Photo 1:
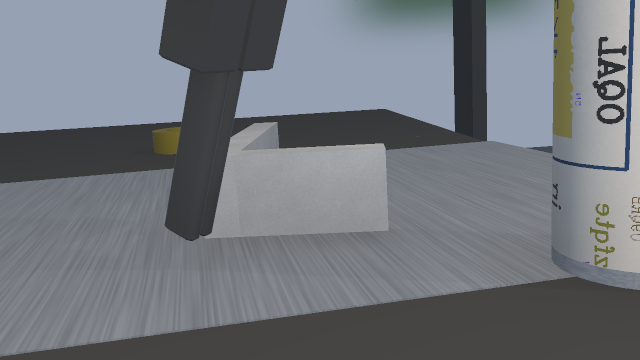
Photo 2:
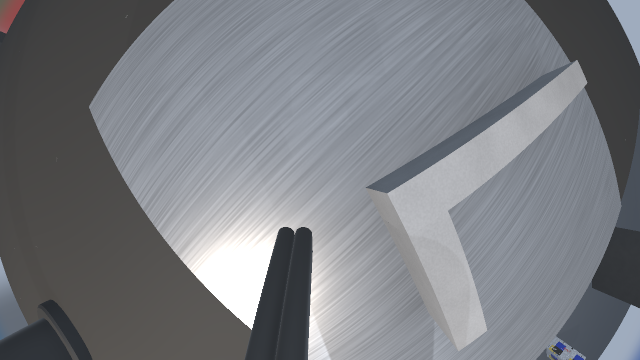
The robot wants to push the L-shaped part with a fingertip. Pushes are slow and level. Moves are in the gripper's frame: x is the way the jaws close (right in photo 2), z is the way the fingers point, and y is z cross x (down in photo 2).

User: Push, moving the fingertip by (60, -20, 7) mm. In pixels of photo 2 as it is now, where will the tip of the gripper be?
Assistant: (446, 182)

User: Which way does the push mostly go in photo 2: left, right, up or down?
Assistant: right

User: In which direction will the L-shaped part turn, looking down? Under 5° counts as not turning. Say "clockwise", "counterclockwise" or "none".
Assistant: none

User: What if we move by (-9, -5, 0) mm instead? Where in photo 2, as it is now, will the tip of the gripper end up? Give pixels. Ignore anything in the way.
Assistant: (272, 229)

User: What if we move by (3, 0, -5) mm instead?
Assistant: (301, 249)

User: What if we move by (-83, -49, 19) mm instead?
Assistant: (132, 121)

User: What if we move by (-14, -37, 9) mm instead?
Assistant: (254, 140)

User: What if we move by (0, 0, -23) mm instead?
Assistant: (289, 284)

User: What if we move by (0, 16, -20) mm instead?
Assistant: (294, 308)
